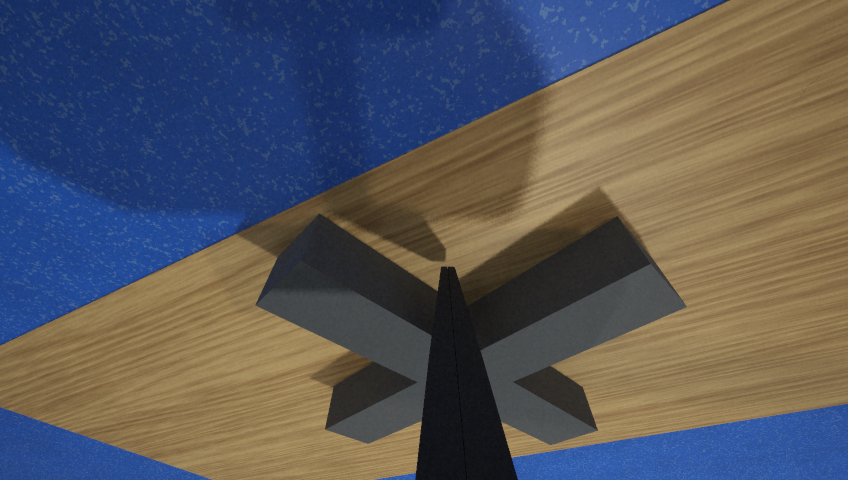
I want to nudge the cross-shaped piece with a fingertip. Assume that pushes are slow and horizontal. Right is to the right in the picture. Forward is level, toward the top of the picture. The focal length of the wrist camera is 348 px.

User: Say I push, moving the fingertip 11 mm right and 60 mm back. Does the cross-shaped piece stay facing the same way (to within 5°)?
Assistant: Yes.
